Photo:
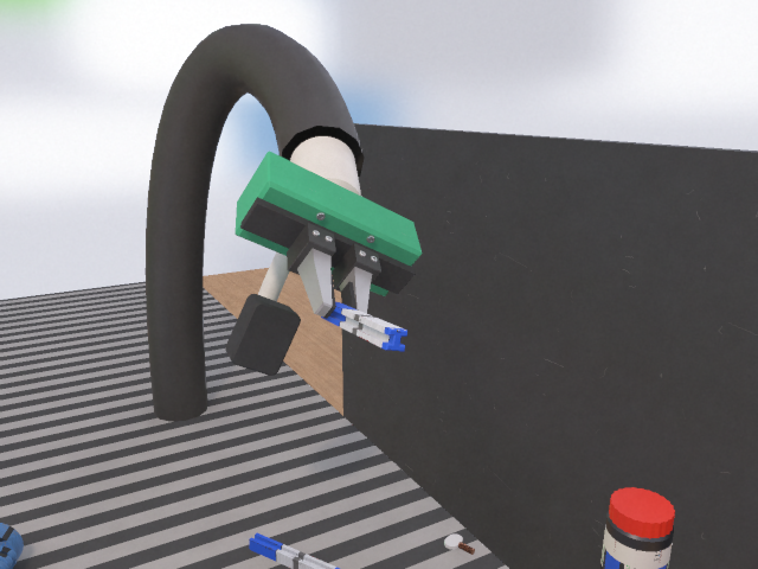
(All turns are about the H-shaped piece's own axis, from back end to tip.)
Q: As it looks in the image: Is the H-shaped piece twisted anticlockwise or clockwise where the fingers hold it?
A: anticlockwise
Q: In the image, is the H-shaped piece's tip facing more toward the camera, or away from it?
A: toward
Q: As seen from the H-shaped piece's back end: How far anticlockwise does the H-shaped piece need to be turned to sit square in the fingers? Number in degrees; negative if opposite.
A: 14
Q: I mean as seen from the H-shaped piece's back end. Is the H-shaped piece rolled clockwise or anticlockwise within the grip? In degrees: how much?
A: clockwise, 14°
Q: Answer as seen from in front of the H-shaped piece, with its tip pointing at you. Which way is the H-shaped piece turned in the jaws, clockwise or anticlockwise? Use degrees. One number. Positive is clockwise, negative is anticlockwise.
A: -14
